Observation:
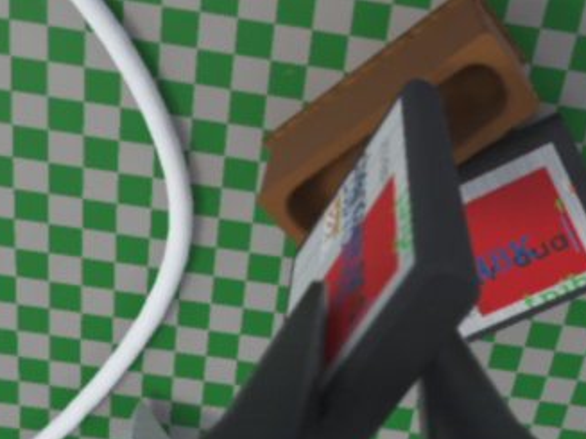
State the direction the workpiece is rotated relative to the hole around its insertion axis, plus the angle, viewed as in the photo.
counterclockwise, 21°

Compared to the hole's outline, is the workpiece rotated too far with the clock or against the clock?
against

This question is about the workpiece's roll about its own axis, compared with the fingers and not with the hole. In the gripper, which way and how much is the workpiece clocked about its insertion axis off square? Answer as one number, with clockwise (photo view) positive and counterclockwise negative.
31°

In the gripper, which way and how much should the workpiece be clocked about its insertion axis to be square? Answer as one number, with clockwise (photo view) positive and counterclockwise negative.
-31°

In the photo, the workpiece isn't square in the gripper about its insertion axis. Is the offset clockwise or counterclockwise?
Clockwise

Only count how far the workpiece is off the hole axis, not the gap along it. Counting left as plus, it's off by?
7 mm

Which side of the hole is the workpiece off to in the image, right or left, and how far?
Left, 7 mm

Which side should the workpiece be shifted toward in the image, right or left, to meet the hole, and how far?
Right, 7 mm

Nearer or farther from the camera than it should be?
farther

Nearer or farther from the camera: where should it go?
nearer
